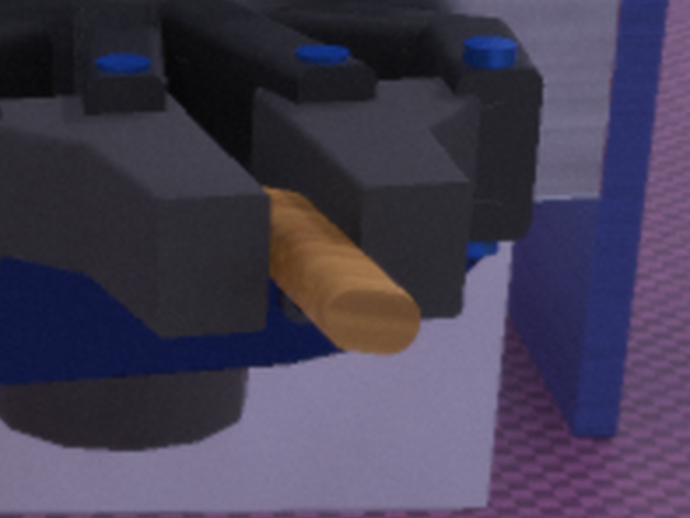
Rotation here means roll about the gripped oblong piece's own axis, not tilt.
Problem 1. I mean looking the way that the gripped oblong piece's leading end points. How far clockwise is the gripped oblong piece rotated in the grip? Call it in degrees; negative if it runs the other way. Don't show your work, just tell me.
-11.2
